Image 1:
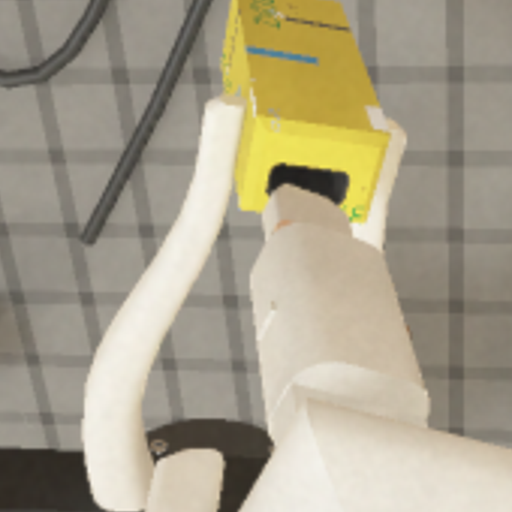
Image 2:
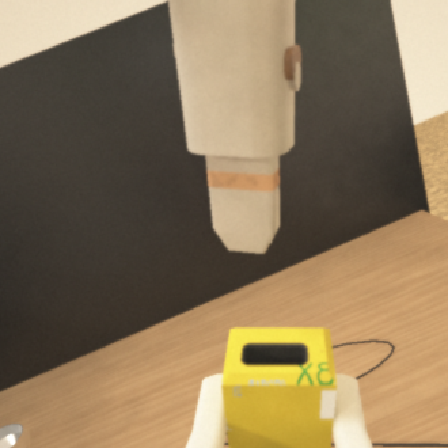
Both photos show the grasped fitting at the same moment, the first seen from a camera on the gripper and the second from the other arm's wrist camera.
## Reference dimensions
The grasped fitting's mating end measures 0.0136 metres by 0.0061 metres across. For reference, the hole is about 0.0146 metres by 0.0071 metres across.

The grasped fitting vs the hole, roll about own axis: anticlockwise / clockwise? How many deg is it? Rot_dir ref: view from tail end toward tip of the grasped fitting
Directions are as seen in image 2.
clockwise, 13°
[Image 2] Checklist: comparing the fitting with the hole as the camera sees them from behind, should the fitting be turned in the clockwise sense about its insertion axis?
No
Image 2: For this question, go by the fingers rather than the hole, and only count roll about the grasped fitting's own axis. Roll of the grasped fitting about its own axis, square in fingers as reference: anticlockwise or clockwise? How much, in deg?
clockwise, 28°
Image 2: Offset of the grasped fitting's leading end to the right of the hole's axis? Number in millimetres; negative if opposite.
-5
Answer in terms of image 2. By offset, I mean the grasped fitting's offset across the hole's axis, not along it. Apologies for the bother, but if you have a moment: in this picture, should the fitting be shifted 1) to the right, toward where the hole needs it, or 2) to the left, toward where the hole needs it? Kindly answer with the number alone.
1
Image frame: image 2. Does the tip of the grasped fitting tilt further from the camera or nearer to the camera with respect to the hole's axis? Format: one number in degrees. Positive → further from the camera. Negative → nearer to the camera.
-1
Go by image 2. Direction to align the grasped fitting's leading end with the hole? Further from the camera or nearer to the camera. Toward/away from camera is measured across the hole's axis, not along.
nearer
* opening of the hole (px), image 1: [308, 185]
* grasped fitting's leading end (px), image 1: [302, 200]
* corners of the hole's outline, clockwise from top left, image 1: [273, 164], [349, 174], [340, 205], [267, 196]
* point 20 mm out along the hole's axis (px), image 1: [321, 245]
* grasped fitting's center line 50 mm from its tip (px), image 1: [346, 403]
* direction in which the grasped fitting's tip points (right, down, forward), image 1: [-0.18, -0.62, 0.76]
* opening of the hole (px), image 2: [274, 353]
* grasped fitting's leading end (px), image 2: [248, 248]
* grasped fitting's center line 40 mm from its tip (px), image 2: [234, 30]
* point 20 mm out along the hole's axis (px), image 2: [273, 280]
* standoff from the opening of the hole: 22 mm
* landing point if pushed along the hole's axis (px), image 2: [252, 327]
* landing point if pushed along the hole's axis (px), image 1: [288, 135]
